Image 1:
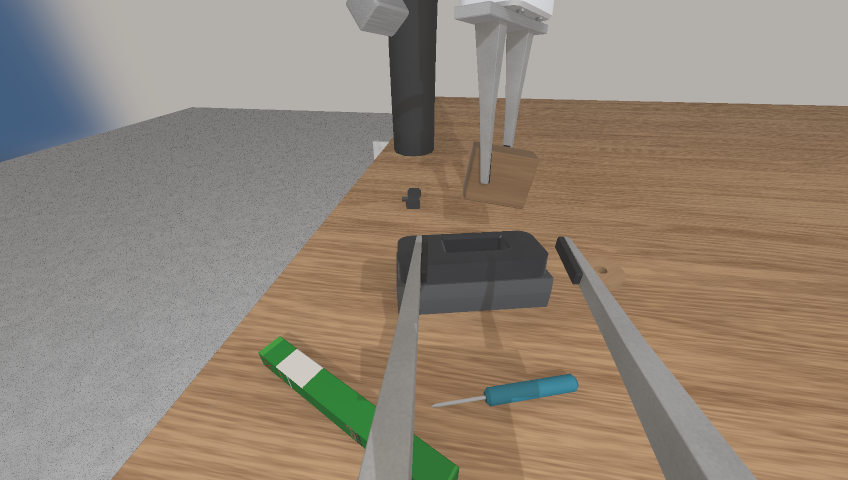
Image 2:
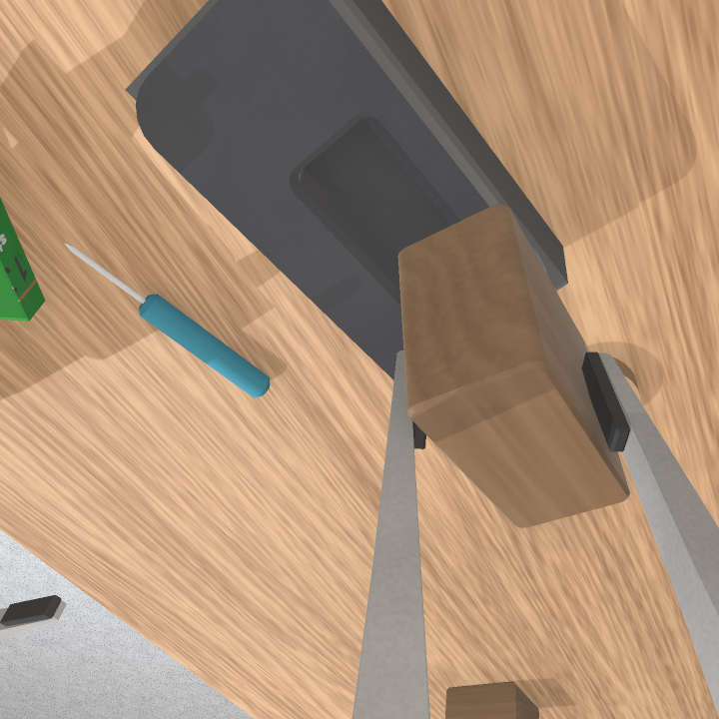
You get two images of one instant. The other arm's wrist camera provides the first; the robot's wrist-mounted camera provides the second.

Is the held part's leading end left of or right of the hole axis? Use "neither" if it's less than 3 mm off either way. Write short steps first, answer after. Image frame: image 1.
Leading end at (491, 198), hole at (474, 243)
Gap along the axis ≈ 32.8 mm
Pushed straight in, it lands at (489, 234)
Its miss has a component of 14.0 px right
Scale that way ≈ 1.19 px/mm
Offset = 14.0 / 1.19 = 11.8 mm
Answer: Right
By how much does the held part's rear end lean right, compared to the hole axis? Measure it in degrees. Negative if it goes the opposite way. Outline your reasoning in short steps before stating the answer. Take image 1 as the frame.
Leading end at (491, 198)
30 mm back along its center line: (501, 163)
If it were straight, that would be at (494, 162)
The difference has a component of 7.4 px right
At about 1.3 px/mm, that's 7.4 / 1.3 = 5.7 mm
Its rear end leans asin(5.7 / 30) = 11° that way, so its leading end points left
Answer: 11
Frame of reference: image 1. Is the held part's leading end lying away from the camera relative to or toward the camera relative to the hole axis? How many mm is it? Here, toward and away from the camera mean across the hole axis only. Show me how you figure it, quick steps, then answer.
Image 1: leading end at (491, 198), hole at (474, 243)
Image 2: leading end at (497, 301), hole at (395, 222)
Let g be the gap along the axis, d the offset away from image 1's camera, and s the offset to the right in image 1
s ≈ 11.8 mm
In image 1 it looks 37.4 mm out along the axis: 0.9 g + 0.43 d - 0.01 s = 37.4
In image 2 it looks 21.5 mm across the axis (right is positive): 0.93 d + 0.37 s = 21.5
Solving: g = 32.9 mm, d = 18.4 mm
Answer: 18.4 mm away
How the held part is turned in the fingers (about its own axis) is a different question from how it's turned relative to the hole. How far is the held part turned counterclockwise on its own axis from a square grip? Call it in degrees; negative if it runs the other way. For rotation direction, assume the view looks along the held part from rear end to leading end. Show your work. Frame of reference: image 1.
Across its leading end, its midline runs from (463, 193) to (519, 203)
Square in the fingers, that would run from (467, 189) to (518, 209)
So it's rolled about 32° counterclockwise
Answer: 32
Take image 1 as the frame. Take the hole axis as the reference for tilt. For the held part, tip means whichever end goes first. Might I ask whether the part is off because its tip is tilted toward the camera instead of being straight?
No
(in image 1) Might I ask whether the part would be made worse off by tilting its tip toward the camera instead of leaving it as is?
No
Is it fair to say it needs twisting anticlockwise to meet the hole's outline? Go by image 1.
Yes
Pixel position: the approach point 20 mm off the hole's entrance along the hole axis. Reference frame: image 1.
(475, 220)
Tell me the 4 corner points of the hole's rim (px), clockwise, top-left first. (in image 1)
(442, 238), (499, 235), (509, 248), (446, 251)
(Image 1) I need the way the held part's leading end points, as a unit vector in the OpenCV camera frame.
[-0.16, 0.85, 0.51]
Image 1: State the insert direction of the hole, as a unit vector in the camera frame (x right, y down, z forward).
[0.02, 0.90, 0.43]
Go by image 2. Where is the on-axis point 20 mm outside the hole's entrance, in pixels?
(397, 260)
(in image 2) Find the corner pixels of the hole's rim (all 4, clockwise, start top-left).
(292, 180), (371, 113), (492, 261), (415, 312)
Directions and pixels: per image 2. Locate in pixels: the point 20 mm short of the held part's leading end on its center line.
(511, 371)
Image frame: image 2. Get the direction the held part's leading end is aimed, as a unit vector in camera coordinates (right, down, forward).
[0.00, -0.75, 0.66]
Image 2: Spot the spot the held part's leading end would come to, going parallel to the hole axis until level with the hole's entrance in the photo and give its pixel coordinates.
(480, 233)
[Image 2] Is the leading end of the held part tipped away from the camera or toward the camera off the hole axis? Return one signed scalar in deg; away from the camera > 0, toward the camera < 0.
-11
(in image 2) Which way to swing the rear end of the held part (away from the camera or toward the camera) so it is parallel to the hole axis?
Toward
